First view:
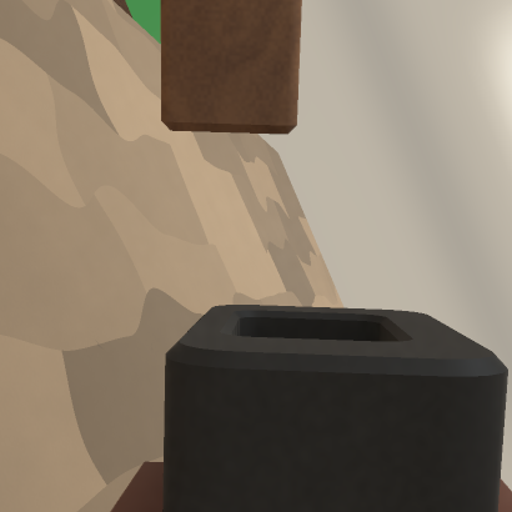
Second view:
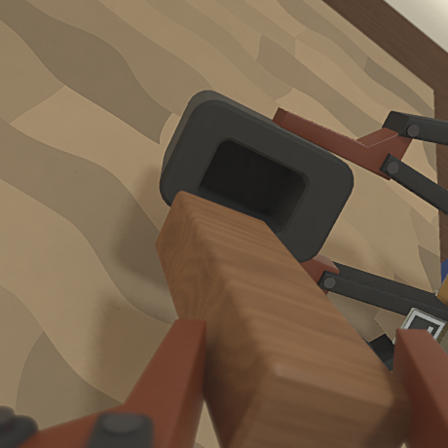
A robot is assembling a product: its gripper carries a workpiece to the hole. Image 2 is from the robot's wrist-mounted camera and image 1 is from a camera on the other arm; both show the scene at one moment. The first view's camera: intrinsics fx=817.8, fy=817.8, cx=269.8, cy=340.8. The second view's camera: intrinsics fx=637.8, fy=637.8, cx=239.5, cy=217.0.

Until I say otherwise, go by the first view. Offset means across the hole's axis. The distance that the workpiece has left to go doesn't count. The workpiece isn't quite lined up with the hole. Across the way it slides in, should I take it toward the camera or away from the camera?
toward

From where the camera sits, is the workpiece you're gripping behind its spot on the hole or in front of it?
Behind

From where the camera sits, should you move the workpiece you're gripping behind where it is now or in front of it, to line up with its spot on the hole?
In front

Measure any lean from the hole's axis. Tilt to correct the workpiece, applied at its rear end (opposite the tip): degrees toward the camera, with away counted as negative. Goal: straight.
-10°

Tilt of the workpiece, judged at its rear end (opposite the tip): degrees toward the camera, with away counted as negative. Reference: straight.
10°

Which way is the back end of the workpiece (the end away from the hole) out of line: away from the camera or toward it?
Toward it

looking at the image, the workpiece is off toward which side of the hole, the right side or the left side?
the left side
